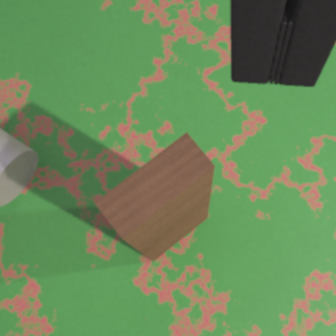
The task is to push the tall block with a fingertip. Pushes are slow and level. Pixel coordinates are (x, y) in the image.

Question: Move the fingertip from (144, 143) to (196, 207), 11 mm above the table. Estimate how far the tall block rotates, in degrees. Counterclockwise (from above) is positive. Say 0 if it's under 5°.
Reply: -36
